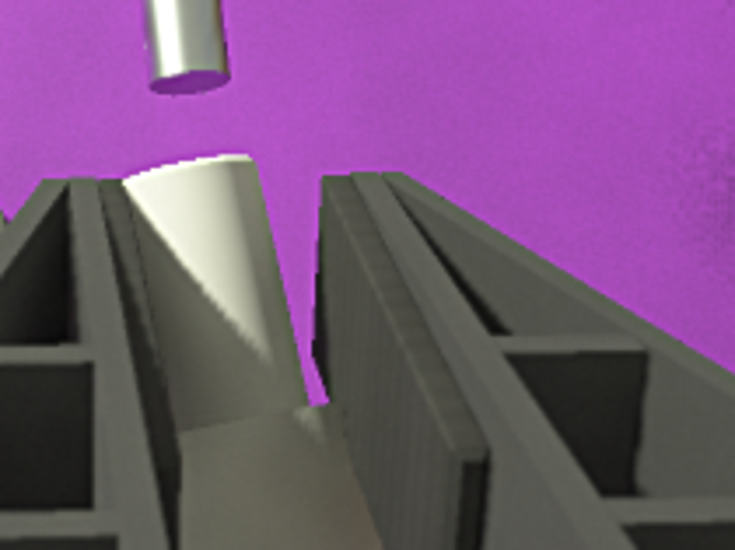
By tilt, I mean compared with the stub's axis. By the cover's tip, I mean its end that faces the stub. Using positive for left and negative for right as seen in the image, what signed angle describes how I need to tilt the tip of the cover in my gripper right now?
-6°

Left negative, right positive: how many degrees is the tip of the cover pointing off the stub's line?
-6°

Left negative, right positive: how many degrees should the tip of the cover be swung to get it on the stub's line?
6°

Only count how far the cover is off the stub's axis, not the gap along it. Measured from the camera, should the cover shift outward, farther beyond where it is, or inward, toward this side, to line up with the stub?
Outward

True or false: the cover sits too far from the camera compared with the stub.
False

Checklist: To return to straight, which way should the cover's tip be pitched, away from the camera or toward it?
The tip should be pitched 5° away from the camera.

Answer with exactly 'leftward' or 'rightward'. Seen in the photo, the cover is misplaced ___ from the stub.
leftward
